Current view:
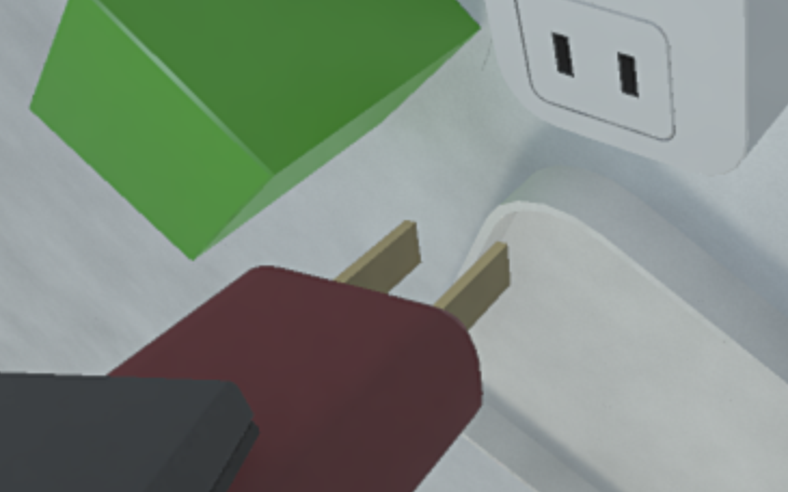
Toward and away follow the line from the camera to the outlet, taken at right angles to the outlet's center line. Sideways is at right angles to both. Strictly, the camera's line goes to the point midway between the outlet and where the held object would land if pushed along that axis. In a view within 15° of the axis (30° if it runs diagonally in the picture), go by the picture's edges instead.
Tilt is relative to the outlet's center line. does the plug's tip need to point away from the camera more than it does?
no
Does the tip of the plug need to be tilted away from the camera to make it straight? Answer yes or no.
no
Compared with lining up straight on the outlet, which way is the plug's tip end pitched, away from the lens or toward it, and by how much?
Away from the lens, 14°
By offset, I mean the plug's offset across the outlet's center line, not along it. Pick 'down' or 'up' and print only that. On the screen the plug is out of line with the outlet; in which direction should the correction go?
up
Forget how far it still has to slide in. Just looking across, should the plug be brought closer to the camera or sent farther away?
farther away
